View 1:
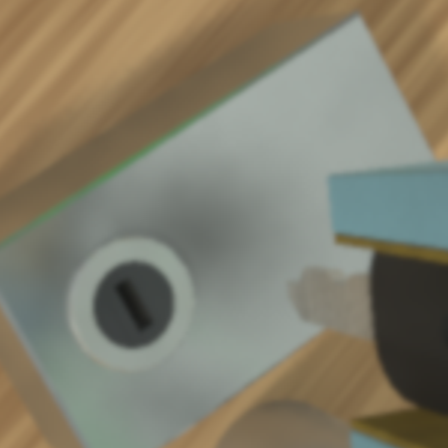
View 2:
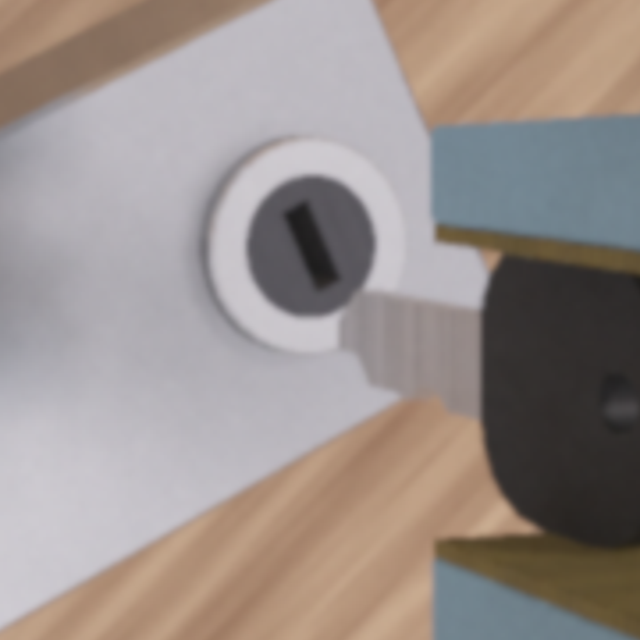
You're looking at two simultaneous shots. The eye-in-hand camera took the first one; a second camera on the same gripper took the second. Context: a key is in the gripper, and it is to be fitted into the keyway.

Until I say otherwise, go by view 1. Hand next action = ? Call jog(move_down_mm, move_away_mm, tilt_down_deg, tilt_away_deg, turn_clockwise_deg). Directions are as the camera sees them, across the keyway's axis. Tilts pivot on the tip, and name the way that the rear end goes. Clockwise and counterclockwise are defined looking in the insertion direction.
jog(8.7, -9.4, 0, 0, -25)
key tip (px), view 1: (294, 288)
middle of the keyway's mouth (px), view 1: (134, 304)
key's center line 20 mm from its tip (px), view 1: (378, 308)
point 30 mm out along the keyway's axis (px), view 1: (222, 335)
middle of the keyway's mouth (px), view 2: (311, 246)
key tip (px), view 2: (349, 334)
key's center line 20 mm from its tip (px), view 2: (491, 367)
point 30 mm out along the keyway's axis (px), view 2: (491, 276)
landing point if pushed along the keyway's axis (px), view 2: (194, 297)
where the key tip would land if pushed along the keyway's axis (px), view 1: (202, 266)
